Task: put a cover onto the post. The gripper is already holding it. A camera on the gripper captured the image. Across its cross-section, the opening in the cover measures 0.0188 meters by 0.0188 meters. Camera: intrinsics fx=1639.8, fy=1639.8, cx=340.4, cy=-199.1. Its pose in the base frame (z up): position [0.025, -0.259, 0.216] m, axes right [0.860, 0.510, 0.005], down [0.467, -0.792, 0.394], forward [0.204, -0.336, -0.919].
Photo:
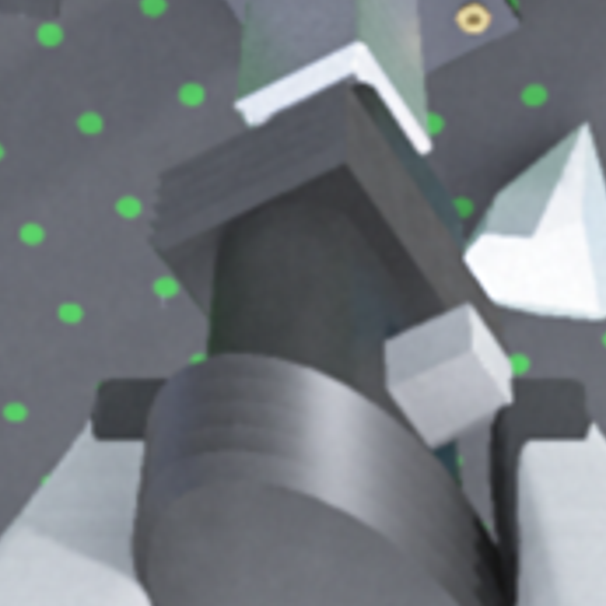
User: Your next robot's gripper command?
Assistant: It's lined up and straight, so push it straight on.

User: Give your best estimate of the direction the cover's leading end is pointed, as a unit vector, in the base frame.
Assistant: [0.00, -0.01, -1.00]

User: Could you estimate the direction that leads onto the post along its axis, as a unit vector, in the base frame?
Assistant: [0.00, 0.00, -1.00]

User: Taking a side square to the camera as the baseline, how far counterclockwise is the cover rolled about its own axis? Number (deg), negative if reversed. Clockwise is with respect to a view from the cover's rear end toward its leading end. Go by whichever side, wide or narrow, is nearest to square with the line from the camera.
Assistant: 30

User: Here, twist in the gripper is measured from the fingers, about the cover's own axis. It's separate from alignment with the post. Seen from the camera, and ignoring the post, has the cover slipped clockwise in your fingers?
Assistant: No

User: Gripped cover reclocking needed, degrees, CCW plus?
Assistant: -30°

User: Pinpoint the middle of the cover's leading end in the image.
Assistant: (333, 188)

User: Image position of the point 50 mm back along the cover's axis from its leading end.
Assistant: (336, 551)

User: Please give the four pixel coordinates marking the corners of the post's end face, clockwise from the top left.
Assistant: (245, 117), (357, 61), (420, 156), (310, 209)

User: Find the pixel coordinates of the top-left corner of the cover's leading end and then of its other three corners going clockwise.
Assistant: (199, 159), (369, 74), (465, 216), (299, 295)

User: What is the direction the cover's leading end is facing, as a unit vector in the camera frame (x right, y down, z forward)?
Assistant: [-0.01, -0.39, 0.92]

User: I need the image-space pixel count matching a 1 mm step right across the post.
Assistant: 8.5

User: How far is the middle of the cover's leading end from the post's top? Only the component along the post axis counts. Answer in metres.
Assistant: 0.0105 m

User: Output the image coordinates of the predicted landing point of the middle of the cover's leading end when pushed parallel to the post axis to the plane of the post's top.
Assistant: (333, 134)

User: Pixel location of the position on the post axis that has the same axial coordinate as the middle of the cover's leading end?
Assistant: (333, 191)

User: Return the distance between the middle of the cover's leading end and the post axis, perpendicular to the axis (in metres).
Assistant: 0.0004 m
